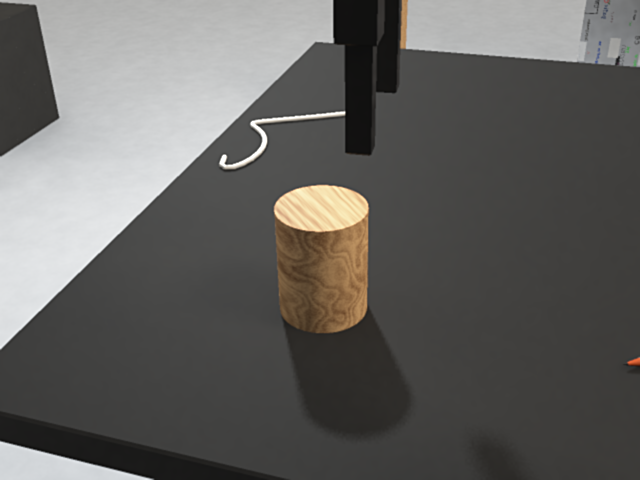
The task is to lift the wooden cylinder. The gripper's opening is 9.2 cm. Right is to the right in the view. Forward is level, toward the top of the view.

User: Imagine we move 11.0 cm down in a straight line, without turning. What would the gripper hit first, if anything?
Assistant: Nothing
